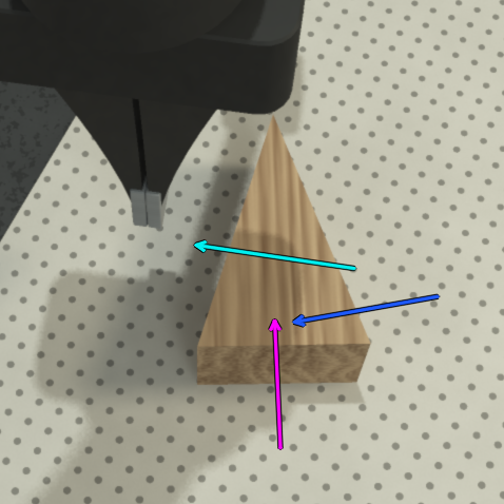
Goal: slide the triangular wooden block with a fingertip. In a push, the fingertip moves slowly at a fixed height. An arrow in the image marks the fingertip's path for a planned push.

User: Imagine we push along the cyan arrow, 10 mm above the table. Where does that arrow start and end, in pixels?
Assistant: From (354, 268) to (196, 245)

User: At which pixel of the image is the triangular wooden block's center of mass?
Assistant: (276, 286)

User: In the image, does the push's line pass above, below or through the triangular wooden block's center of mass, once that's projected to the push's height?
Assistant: Above it

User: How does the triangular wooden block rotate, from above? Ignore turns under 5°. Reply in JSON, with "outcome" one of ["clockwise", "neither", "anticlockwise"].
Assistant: {"outcome": "anticlockwise"}
